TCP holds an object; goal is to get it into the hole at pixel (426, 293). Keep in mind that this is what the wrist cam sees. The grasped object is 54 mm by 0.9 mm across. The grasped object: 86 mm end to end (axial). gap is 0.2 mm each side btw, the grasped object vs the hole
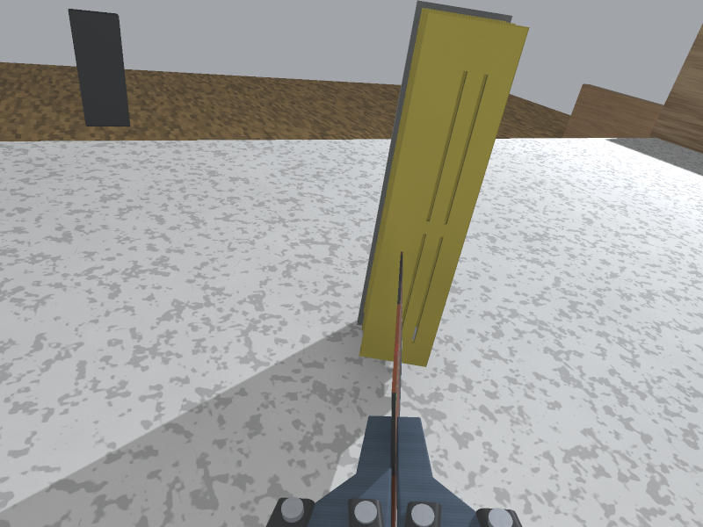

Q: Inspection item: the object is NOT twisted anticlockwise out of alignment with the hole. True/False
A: False
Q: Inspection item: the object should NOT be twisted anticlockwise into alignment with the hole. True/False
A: True
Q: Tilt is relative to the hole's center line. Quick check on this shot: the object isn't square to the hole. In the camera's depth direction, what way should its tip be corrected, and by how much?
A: Toward the camera, 8°
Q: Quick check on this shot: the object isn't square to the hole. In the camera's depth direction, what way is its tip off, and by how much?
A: Away from the camera, 8°
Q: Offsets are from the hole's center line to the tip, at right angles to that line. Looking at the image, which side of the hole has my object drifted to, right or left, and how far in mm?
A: Left, 10.7 mm
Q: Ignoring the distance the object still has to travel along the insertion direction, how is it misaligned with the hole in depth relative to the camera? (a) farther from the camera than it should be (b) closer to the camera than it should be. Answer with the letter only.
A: a
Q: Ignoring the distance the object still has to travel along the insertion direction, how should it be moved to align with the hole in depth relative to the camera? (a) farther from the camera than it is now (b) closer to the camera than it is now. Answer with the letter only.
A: b
